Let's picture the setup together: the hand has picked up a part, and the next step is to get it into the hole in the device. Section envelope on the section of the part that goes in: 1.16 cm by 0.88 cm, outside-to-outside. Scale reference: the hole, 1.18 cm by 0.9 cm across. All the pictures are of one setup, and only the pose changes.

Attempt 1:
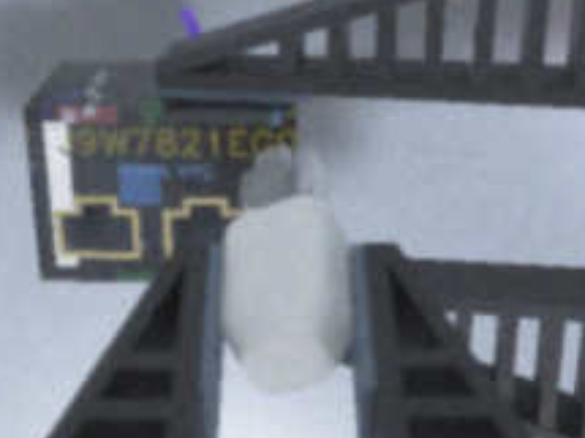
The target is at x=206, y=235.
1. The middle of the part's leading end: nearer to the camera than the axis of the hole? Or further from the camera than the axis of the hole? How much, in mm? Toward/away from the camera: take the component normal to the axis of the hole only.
17.1 mm nearer
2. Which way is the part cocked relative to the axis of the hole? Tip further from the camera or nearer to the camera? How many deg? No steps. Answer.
13 deg nearer
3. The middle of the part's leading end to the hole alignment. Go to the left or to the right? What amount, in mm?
10.7 mm left
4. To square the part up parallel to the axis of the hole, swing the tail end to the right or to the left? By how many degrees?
5 deg left
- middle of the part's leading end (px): x=286, y=175
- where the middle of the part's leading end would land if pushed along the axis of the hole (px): x=288, y=151
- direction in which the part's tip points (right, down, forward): [-0.01, -0.61, 0.79]

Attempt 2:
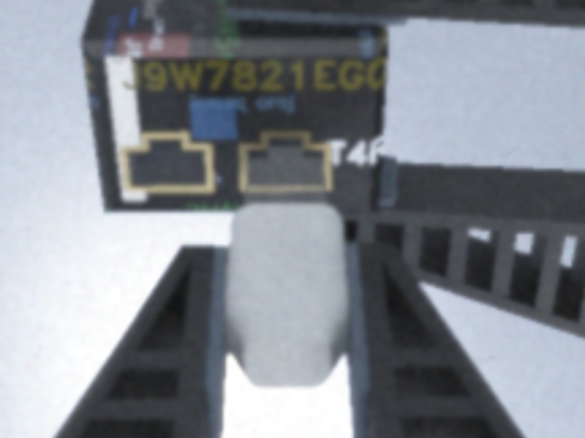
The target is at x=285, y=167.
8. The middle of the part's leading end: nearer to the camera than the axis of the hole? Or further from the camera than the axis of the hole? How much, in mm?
0.0 mm
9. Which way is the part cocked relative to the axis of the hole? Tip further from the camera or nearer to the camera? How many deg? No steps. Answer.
0 deg
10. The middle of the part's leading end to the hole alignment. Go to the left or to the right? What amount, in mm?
0.0 mm
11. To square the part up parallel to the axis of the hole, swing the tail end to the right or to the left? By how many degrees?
0 deg
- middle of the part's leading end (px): x=285, y=175
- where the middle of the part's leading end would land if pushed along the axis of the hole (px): x=285, y=167
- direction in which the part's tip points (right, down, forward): [-0.01, -0.61, 0.79]

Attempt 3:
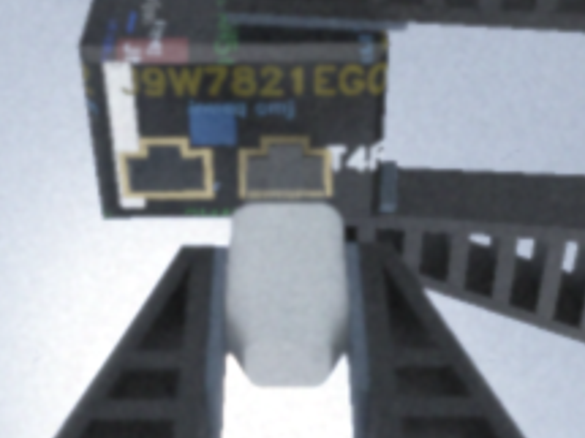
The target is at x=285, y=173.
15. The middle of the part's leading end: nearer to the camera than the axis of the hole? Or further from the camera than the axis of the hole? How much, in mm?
0.1 mm nearer
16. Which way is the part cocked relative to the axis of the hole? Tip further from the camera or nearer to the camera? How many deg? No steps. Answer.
0 deg
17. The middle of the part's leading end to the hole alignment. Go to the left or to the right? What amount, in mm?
0.0 mm
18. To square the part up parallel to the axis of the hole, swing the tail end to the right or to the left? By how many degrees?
0 deg
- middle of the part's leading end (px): x=285, y=175
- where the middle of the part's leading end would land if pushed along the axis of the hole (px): x=285, y=173
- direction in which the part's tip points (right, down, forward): [-0.01, -0.61, 0.79]

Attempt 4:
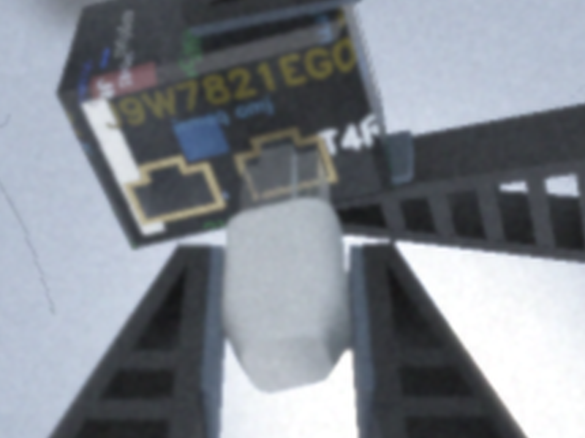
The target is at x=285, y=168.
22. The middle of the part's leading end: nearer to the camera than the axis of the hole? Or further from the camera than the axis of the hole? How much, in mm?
0.0 mm
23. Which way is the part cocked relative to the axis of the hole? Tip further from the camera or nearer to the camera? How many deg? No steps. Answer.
0 deg
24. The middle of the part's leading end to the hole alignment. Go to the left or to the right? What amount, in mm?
0.0 mm
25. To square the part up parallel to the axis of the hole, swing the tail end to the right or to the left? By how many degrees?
0 deg
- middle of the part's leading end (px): x=286, y=175
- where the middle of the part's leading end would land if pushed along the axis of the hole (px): x=285, y=168
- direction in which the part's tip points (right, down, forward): [-0.01, -0.61, 0.79]

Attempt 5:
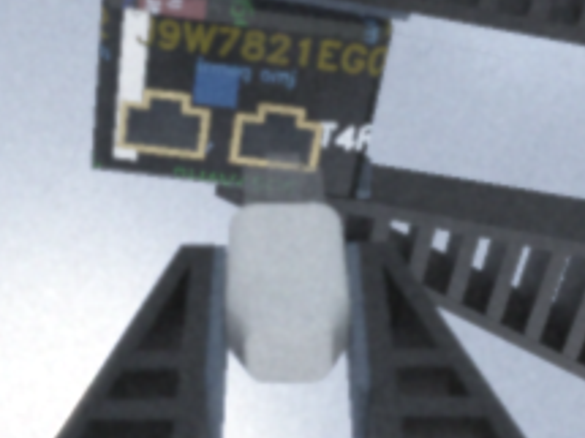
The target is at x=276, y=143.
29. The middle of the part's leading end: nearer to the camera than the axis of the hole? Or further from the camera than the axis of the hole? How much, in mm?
1.4 mm further
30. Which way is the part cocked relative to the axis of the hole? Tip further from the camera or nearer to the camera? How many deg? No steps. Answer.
0 deg
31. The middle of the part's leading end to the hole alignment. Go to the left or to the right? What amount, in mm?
0.8 mm left
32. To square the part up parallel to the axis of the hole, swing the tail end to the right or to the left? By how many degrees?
0 deg
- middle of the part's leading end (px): x=283, y=184
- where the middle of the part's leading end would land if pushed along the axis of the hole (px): x=281, y=150
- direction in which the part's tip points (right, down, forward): [-0.02, -0.54, 0.84]
